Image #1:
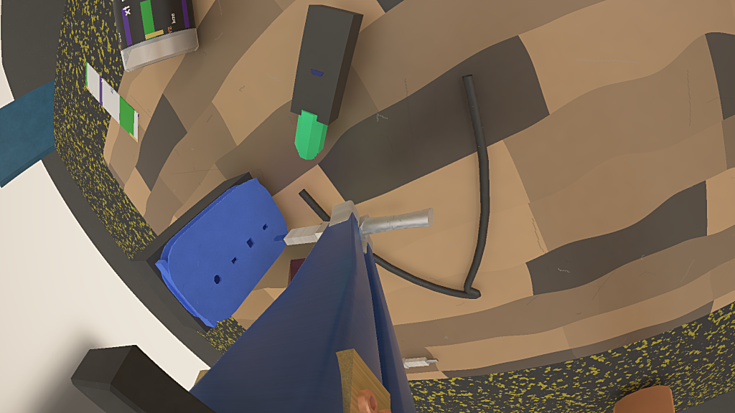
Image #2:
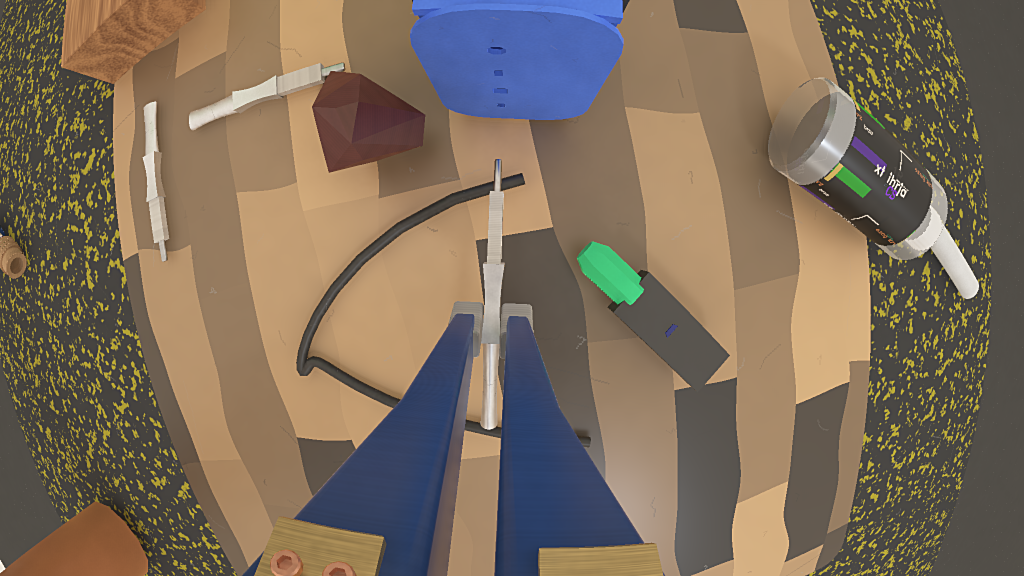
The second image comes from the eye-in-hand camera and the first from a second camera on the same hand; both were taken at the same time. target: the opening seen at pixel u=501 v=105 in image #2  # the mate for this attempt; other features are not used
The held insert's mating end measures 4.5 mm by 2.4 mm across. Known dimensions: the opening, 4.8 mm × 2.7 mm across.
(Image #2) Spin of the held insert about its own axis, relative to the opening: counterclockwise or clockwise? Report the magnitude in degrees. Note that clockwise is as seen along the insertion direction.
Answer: Unclear from this view: somewhere between 9 deg clockwise and 25 deg counterclockwise. I'd look again from closer, or from another side.
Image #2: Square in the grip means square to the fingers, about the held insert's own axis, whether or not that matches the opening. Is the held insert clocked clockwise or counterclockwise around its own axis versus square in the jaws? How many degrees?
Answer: Can't tell exactly from this view: somewhere between 12 deg clockwise and 22 deg counterclockwise. I'd look again from closer, or from another side.
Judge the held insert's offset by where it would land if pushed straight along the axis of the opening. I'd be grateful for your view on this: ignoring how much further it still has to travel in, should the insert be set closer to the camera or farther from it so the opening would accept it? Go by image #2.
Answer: farther
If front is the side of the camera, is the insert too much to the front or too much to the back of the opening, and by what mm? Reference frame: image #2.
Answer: Too much to the front, 17 mm.
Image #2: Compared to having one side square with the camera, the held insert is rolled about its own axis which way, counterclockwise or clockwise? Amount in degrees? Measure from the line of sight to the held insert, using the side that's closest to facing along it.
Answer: Unclear from this view: somewhere between 10 deg clockwise and 24 deg counterclockwise. I'd look again from closer, or from another side.
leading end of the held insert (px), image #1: (275, 238)
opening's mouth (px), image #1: (265, 226)
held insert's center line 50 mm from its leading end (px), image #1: (350, 228)
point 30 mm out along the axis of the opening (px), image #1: (299, 221)
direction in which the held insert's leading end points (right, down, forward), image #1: [-0.86, 0.15, 0.49]
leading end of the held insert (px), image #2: (498, 159)
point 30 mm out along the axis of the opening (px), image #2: (497, 184)
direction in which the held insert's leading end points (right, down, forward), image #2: [0.04, -0.99, -0.12]
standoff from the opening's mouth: 24 mm
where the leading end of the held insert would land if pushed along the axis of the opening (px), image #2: (501, 90)
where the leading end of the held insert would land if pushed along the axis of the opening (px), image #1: (249, 242)
